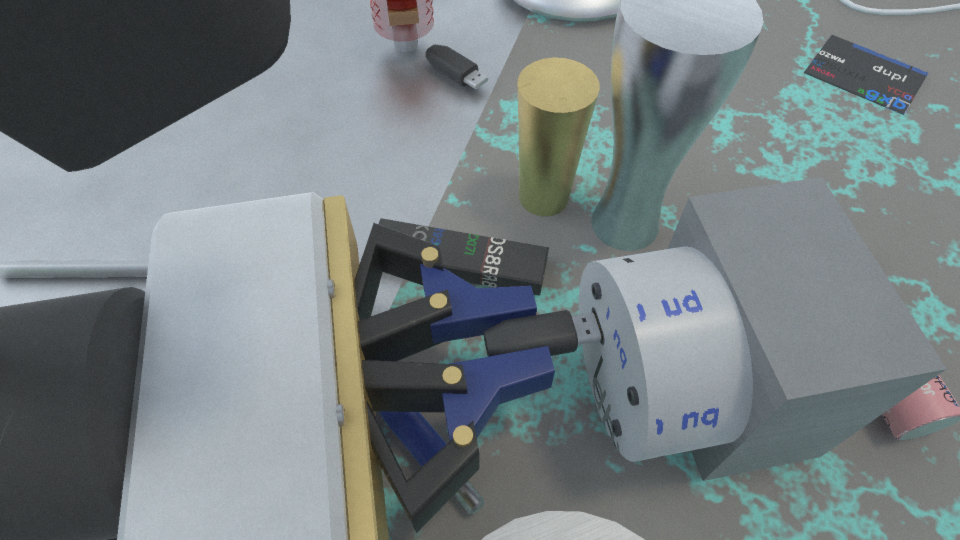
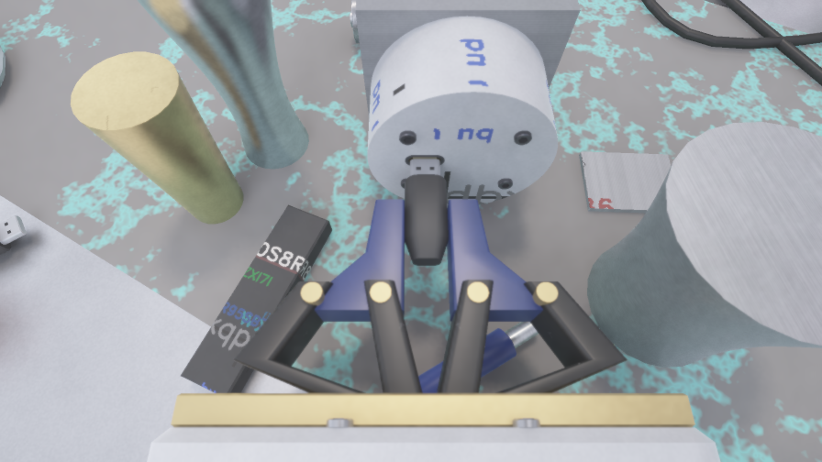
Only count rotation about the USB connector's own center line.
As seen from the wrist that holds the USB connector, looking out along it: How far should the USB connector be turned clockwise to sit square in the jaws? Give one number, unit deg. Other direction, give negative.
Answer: 0
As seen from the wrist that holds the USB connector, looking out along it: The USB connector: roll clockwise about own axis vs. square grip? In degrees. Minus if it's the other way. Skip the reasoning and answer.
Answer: 0
